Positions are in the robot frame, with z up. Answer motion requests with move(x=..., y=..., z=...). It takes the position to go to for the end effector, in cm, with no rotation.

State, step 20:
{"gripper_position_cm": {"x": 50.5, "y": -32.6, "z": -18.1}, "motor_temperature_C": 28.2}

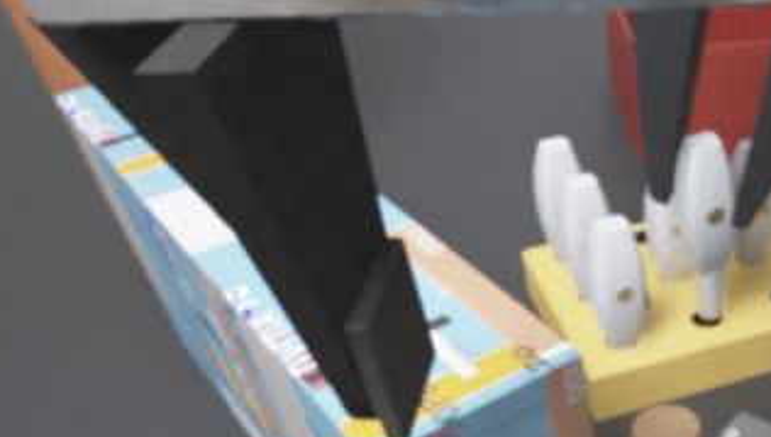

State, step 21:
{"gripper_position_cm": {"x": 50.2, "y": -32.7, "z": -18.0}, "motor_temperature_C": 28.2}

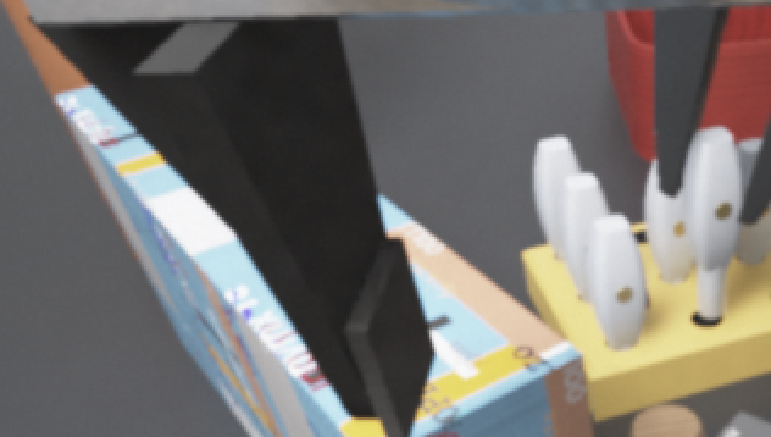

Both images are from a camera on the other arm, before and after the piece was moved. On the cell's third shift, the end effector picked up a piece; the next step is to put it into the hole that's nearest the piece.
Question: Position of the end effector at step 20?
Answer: {"x": 50.5, "y": -32.6, "z": -18.1}
